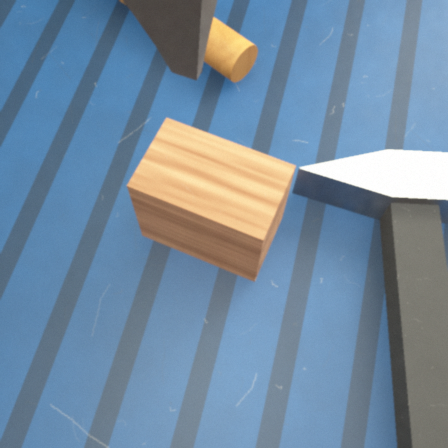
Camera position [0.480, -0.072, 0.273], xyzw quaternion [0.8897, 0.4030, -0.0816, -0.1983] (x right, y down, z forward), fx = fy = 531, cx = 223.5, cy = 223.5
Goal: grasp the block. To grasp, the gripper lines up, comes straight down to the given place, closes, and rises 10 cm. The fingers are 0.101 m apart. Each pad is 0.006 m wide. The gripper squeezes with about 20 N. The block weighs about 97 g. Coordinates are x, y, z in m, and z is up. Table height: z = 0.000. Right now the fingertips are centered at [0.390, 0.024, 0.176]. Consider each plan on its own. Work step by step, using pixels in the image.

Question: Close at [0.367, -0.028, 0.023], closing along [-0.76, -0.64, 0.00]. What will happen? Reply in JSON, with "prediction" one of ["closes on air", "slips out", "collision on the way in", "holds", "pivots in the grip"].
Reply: Open fingertips: [40, 213] and [232, 240]
Their height above the table: 0.023 m
Way in: a finger hits the block at [235, 216].
Answer: {"prediction": "collision on the way in"}

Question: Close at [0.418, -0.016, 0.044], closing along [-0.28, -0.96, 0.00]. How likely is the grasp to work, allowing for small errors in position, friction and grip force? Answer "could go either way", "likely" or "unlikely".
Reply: Open fingertips: [114, 312] and [315, 225]
Their height above the table: 0.044 m
Way in: clear.
The fingers overlap it by 0.013 m from their tips.
They meet a corner or a slope.
That's too steep for friction to hold.
Answer: unlikely

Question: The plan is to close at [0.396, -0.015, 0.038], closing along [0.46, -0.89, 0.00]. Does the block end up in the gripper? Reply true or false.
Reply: Open fingertips: [145, 335] and [227, 154]
Their height above the table: 0.038 m
Way in: clear.
The fingers overlap it by 0.019 m from their tips.
Width at the pads: 0.041 m
Once gripped, the pads press on it head-on.
Weight: about 97 g
Center of mass: [212, 203], 0.002 m horizontally from the middle of where it's gripped
The pads can hold that.
Answer: true

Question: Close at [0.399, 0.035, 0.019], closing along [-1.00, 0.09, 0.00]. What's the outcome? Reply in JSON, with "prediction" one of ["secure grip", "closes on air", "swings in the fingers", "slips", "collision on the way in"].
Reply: Open fingertips: [211, 135] and [327, 272]
Their height above the table: 0.019 m
Way in: clear.
The fingers overlap it by 0.038 m from their tips.
They meet a corner or a slope.
That's too steep for friction to hold.
Answer: {"prediction": "slips"}

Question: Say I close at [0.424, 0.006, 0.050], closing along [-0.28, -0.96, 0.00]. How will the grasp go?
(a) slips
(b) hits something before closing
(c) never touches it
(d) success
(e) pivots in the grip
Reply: Open fingertips: [158, 287] and [357, 200]
Their height above the table: 0.050 m
Way in: clear.
The fingers overlap it by 0.007 m from their tips.
They meet a corner or a slope.
That's too steep for friction to hold.
Answer: a
